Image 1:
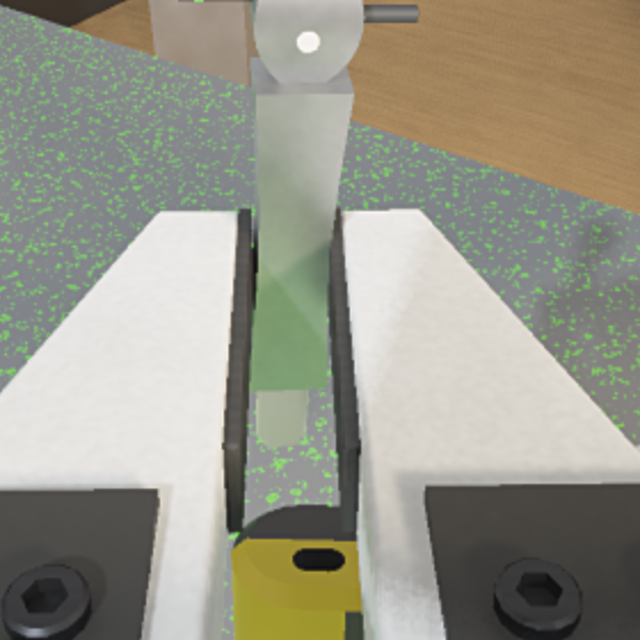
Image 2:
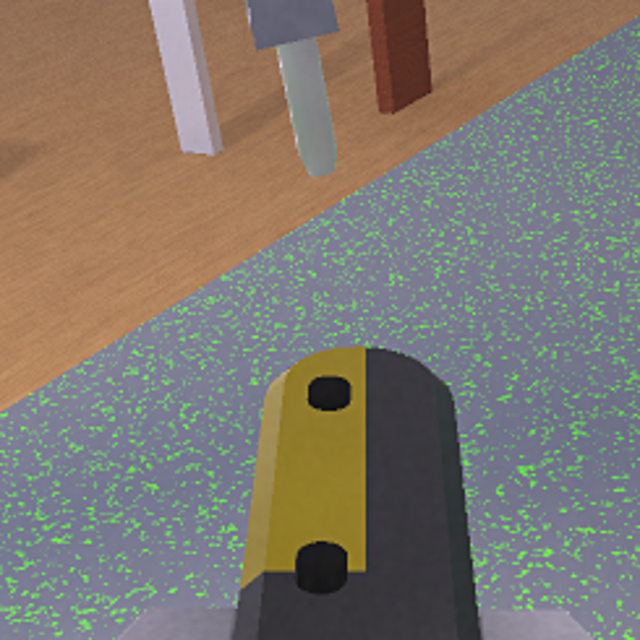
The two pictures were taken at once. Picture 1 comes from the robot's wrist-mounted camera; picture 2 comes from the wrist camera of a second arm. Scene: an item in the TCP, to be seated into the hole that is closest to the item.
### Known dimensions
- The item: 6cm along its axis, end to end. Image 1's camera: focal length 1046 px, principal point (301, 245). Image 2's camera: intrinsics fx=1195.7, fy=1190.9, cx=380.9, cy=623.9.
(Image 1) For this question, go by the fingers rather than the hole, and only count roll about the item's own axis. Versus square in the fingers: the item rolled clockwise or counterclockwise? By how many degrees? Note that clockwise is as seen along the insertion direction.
counterclockwise, 5°

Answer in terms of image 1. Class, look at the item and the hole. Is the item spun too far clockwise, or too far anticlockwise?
anticlockwise

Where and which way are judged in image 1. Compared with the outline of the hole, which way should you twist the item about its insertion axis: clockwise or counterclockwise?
Twist it clockwise.

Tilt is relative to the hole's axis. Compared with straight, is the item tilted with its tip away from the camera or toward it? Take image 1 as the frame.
It's tilted with its tip away from the camera.

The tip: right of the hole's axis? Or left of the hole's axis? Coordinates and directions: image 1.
left

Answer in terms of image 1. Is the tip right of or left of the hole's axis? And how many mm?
left, 3.8 mm

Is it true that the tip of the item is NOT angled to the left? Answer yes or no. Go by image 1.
no

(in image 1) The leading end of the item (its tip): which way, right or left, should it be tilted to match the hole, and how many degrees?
Right, 3°

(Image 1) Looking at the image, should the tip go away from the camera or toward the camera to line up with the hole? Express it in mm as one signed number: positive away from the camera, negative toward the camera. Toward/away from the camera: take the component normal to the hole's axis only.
0.4

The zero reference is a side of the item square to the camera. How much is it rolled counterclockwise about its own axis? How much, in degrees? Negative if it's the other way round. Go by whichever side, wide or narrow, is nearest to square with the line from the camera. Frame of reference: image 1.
8

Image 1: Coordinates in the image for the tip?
(280, 439)

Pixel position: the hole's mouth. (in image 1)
(318, 559)

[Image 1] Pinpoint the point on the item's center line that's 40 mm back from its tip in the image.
(301, 67)

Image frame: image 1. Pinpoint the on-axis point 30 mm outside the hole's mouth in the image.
(321, 310)

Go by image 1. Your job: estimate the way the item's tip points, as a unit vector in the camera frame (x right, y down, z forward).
[-0.05, 0.78, 0.62]

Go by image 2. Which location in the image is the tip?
(320, 166)

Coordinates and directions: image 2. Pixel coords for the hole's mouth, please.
(329, 393)

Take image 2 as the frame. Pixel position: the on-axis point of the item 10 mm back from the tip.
(290, 16)

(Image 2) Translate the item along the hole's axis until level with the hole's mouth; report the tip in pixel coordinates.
(323, 368)

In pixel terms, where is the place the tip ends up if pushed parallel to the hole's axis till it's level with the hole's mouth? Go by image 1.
(281, 562)

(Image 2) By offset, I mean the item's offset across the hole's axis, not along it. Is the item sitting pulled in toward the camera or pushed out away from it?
Pushed out away from the camera, 3.8 mm.

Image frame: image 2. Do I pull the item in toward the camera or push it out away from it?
Pull it in toward the camera, 3.8 mm.

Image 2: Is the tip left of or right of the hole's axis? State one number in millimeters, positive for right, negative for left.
-0.4
